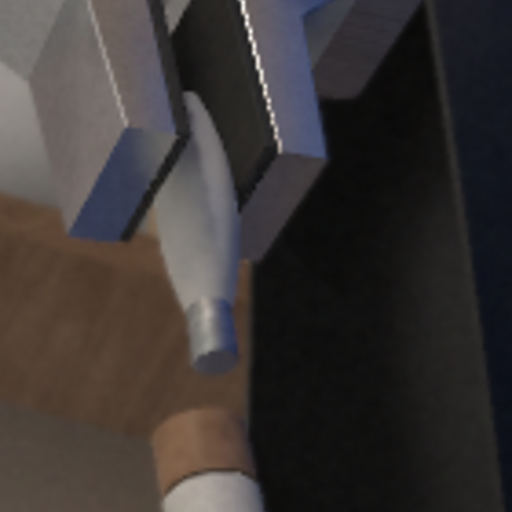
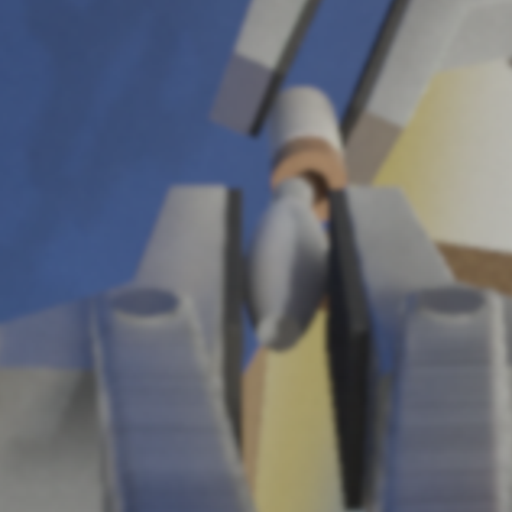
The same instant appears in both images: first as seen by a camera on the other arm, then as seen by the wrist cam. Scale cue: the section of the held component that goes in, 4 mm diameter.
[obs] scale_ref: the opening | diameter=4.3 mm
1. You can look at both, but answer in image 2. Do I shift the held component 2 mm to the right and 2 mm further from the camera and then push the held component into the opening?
No. Swing the held component's rear end 4° to the right, pivoting on its leading end. Then make that move, and guide it straight in.
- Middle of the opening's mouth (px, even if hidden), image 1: (199,434)
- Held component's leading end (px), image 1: (216,363)
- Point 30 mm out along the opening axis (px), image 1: (147,166)
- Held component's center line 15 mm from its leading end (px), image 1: (198,229)
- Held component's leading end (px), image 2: (292,195)
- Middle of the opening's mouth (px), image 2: (309,188)
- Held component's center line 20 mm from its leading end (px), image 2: (284,277)
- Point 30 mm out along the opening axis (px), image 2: (325,312)
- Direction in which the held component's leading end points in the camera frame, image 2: [0.07, -0.20, 0.98]
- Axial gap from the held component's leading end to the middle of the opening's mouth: 6 mm
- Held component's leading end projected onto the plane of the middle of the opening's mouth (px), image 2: (290,173)
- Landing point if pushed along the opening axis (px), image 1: (228,425)
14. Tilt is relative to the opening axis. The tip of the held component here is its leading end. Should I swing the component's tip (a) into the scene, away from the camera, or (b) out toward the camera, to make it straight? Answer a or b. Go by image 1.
a
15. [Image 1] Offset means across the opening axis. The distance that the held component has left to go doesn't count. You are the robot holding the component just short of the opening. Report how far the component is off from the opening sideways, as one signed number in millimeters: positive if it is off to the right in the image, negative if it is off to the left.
+3 mm
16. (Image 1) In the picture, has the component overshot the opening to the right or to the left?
It has overshot to the right.
